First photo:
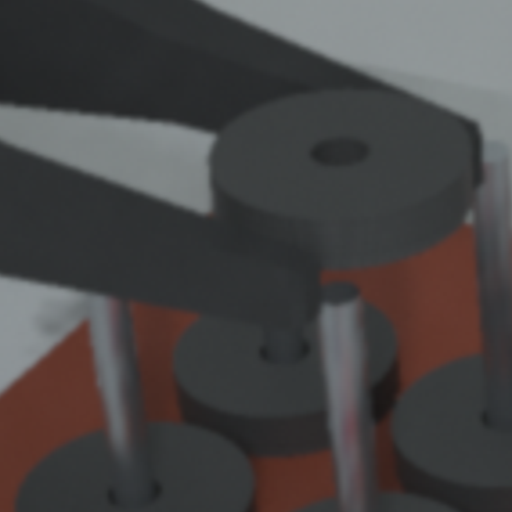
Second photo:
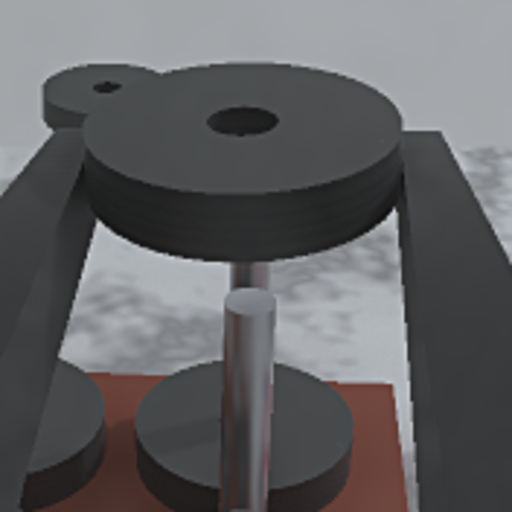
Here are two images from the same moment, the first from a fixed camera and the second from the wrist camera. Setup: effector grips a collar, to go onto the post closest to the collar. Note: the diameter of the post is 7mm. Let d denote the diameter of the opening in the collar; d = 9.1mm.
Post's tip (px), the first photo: (337, 293)
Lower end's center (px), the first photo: (343, 203)
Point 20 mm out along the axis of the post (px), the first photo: (327, 185)
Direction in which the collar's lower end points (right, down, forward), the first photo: [0.00, 0.88, 0.48]
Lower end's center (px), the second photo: (244, 186)
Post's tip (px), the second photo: (250, 301)
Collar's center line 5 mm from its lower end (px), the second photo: (243, 150)
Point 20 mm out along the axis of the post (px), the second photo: (255, 166)
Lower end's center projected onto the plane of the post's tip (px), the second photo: (240, 294)
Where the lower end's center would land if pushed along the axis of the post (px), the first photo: (351, 291)
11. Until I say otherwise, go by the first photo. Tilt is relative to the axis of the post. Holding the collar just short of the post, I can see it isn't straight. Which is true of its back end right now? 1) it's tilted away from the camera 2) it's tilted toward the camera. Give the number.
1
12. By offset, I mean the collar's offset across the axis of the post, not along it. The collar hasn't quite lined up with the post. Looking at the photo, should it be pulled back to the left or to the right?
It should be pulled back to the left.
